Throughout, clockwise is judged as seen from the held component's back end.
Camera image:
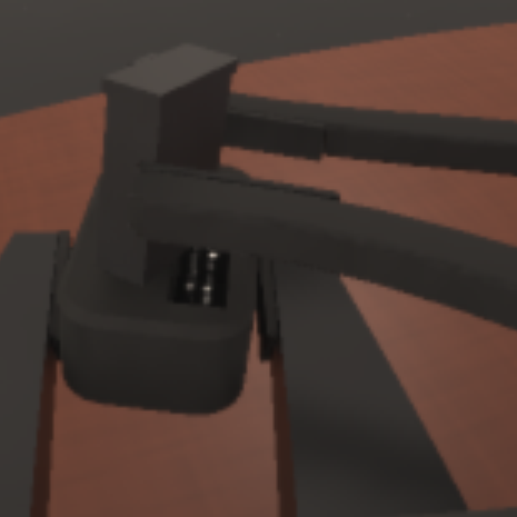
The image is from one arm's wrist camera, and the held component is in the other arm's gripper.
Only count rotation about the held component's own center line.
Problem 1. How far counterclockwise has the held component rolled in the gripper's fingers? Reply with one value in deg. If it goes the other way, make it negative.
-24.9
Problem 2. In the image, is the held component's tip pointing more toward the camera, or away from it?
Away
